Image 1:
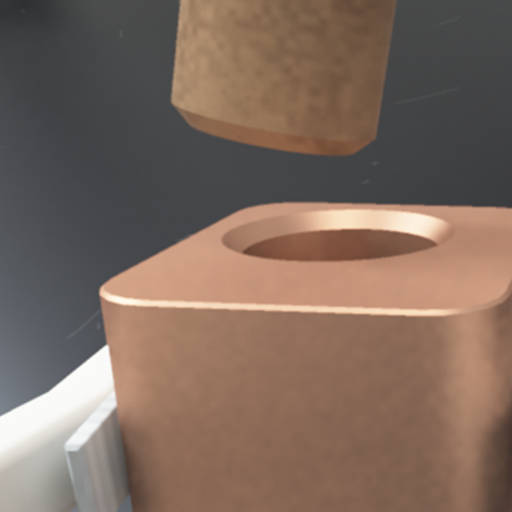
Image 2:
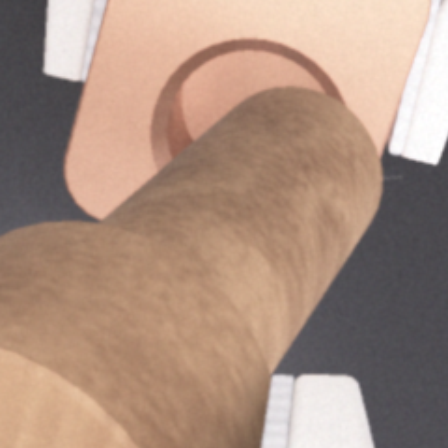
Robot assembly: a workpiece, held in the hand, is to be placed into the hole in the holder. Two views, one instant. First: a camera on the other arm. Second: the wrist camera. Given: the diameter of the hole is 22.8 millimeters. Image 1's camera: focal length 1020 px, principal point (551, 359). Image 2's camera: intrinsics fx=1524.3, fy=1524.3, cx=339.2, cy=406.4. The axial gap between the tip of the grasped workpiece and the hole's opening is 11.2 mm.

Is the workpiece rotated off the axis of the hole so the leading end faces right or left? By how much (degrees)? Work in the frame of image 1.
12° left

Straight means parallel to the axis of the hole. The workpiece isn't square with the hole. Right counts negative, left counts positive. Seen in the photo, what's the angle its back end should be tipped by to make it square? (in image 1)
12°

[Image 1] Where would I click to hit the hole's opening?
(340, 233)

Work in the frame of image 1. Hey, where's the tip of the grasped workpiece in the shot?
(274, 136)

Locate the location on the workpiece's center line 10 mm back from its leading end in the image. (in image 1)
(285, 46)

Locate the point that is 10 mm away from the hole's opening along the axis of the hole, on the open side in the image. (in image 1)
(335, 146)

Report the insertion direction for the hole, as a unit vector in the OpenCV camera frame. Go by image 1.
[-0.01, 0.94, 0.34]

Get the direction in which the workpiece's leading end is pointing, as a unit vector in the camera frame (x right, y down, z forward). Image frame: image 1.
[-0.20, 0.93, 0.29]

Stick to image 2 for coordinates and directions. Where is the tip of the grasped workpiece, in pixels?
(298, 170)

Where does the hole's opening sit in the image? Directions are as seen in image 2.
(251, 140)

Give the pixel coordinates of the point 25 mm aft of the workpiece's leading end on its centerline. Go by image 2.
(244, 231)

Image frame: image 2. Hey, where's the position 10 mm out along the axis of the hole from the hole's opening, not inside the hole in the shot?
(246, 161)

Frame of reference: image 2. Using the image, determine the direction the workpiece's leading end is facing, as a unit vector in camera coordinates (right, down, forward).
[0.22, -0.41, 0.89]

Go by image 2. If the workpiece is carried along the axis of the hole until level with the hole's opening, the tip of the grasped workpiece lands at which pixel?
(301, 147)

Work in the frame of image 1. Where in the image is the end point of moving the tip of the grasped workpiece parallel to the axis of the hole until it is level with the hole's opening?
(282, 234)

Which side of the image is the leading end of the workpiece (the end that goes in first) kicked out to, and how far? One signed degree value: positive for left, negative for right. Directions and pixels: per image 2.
-11°

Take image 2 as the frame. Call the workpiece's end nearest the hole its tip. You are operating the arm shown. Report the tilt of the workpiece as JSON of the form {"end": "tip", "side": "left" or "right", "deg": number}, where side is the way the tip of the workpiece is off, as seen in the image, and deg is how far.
{"end": "tip", "side": "right", "deg": 11}

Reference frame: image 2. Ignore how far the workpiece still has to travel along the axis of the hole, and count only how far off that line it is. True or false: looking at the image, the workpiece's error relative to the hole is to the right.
True
